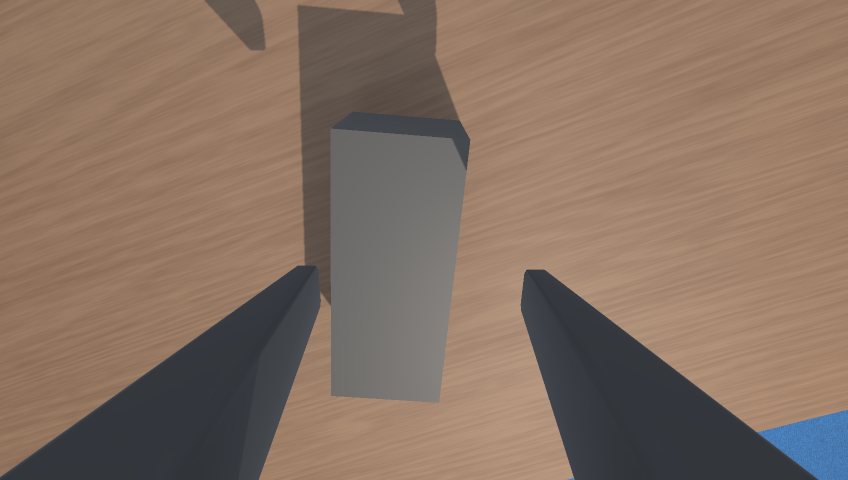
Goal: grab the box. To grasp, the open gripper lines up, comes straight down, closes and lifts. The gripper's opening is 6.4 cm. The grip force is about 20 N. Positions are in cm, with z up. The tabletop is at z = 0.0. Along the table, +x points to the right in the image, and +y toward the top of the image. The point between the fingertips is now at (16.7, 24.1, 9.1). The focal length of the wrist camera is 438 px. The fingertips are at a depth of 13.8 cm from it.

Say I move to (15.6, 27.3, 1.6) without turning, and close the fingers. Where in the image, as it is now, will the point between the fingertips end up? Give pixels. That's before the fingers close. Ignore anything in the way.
(397, 141)

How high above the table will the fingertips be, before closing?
1.6 cm

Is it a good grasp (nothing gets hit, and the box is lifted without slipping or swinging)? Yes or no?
Yes
